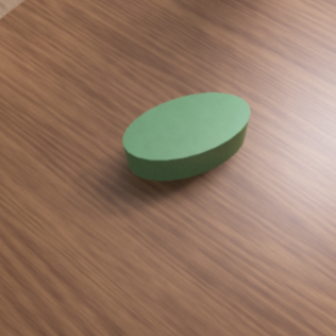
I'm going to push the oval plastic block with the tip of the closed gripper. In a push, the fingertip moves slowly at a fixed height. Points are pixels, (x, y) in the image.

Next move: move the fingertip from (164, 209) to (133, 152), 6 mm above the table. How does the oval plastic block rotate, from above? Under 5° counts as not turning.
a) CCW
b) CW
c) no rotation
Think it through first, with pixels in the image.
In the image, it goes mostly up.
The center of mass is at (187, 137). Projected to the push's height, it's at (187, 143).
The push's line passes left of the center of mass.
Pushing up, left of the center of mass, turns it clockwise.
Answer: b
